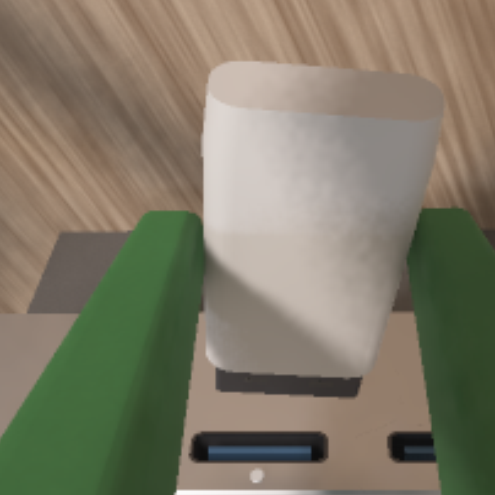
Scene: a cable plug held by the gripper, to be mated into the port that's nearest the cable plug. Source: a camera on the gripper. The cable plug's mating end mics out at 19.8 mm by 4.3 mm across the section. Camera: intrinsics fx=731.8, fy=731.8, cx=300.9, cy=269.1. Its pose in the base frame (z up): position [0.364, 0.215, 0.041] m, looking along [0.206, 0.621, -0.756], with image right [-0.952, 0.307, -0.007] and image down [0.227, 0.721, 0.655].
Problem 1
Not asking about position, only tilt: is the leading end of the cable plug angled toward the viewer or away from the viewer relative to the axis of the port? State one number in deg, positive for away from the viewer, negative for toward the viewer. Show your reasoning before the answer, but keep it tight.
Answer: Leading end at [287, 382]
30 mm back along its center line: [307, 232]
If it were straight, that would be at [280, 208]
The difference has a component of 23.0 px toward the viewer
At about 5.46 px/mm, that's 23.0 / 5.46 = 4.2 mm
Its tail end leans asin(4.2 / 30) = 8° that way, so its leading end points away from the viewer
So: 8

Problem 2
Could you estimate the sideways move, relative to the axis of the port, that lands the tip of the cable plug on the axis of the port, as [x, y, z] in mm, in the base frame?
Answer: [4.5, -1.4, -0.1]

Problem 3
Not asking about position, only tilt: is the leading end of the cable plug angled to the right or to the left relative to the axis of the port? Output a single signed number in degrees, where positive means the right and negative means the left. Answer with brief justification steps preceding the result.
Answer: Leading end at [287, 382]
30 mm back along its center line: [307, 232]
If it were straight, that would be at [280, 208]
The difference has a component of 24.3 px to the right
At about 9.02 px/mm, that's 24.3 / 9.02 = 2.7 mm
Its tail end leans asin(2.7 / 30) = 5° that way, so its leading end points to the left
So: -5

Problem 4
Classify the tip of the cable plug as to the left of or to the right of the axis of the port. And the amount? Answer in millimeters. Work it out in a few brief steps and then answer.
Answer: Leading end at [287, 382], port at [259, 447]
Gap along the axis ≈ 15.3 mm
Pushed straight in, it lands at [289, 447]
Its miss has a component of 30.4 px to the right
Scale that way ≈ 6.53 px/mm
Offset = 30.4 / 6.53 = 4.7 mm
So: 4.7 mm right
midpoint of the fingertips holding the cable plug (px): [305, 235]
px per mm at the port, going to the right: 6.5
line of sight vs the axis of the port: 36°
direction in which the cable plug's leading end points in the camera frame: [-0.09, 0.66, 0.75]
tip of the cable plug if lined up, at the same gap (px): [253, 381]
